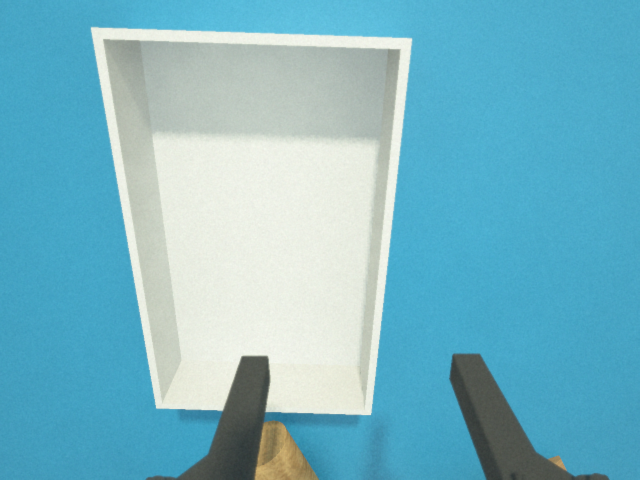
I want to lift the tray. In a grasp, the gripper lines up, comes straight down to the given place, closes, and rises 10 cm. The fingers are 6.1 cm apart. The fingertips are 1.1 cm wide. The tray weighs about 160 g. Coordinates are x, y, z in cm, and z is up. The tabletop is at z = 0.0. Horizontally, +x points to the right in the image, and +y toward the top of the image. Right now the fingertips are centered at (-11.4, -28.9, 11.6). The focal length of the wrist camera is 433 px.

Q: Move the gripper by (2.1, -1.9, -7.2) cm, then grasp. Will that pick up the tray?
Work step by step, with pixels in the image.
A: Open fingertips: (328, 299) and (449, 298)
Their height above the table: 4.4 cm
Way in: clear.
Between the pads: nothing. They close 0.3 cm short of it.
Answer: No

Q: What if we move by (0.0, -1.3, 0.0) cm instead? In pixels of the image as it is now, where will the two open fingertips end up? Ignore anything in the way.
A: (270, 397) and (445, 395)

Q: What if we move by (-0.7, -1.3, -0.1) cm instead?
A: (250, 395) and (424, 393)

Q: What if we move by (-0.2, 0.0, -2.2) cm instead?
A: (270, 329) and (430, 327)

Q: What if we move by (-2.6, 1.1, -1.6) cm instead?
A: (203, 314) and (371, 312)
